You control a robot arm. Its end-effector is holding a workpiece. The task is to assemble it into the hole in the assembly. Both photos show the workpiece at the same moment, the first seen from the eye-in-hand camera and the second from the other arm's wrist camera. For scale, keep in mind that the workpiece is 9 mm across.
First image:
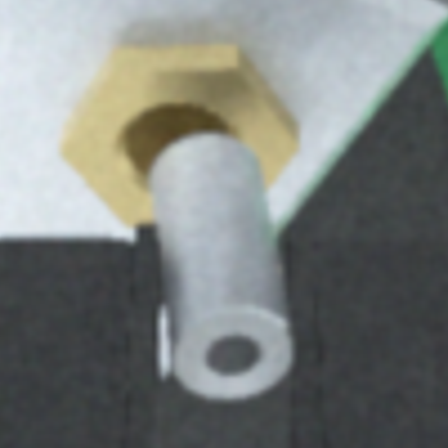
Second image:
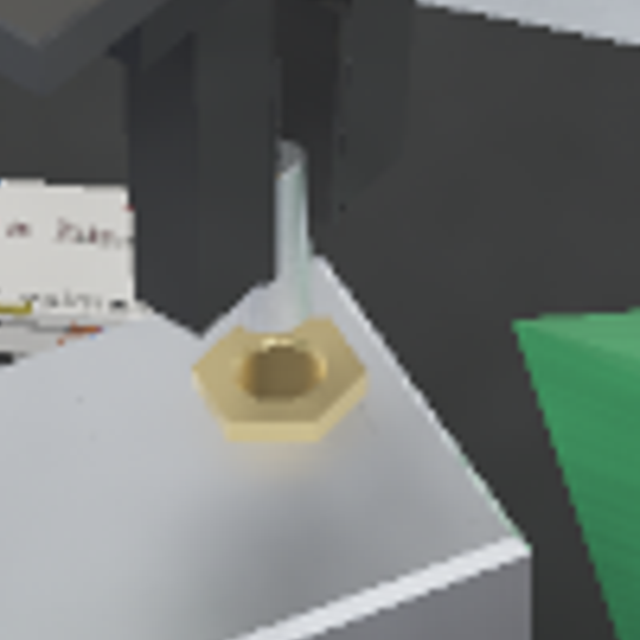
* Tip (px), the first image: (206, 179)
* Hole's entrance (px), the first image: (179, 151)
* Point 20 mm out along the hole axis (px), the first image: (173, 330)
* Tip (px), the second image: (272, 310)
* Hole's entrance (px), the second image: (279, 368)
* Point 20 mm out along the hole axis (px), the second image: (266, 231)
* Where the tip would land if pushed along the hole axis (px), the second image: (275, 349)
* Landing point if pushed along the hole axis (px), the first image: (206, 130)
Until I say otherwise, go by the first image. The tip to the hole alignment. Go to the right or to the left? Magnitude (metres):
Left, 0.002 m
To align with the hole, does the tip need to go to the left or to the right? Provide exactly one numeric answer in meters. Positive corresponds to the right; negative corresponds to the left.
-0.002
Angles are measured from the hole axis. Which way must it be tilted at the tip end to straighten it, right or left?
right
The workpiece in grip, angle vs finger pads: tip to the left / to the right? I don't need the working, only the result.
Left
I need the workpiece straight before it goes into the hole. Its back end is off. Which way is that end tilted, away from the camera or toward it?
Toward the camera.
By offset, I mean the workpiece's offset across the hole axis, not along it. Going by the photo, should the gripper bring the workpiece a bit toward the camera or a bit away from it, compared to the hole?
A bit away from the camera, 2 mm.
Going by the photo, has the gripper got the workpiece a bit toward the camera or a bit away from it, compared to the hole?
A bit toward the camera, 2 mm.
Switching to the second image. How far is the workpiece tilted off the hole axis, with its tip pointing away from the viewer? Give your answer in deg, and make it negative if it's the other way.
-7
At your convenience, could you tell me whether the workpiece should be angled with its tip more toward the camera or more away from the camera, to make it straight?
Away
